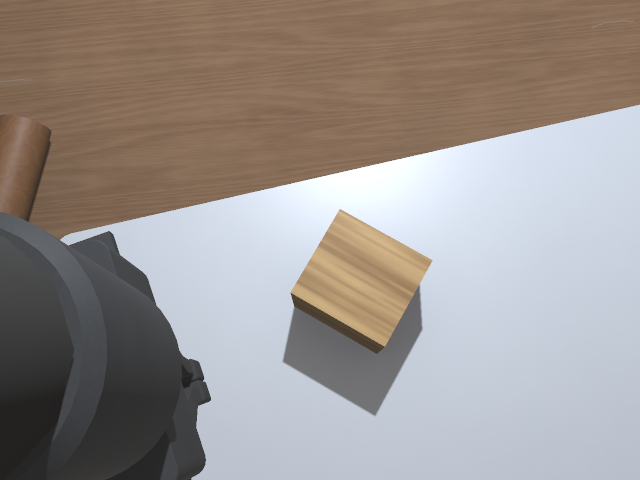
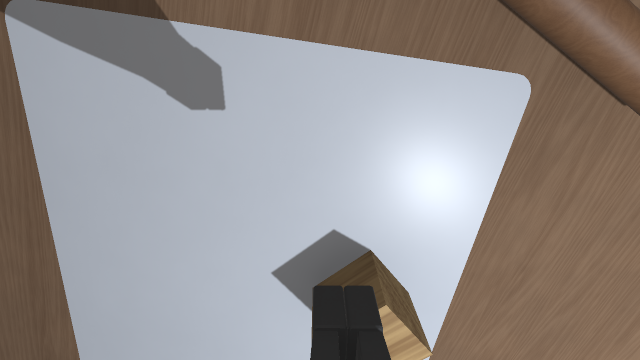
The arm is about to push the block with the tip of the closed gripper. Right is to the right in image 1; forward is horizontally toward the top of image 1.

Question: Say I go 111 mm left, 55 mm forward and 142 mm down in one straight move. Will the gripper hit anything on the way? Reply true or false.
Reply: true
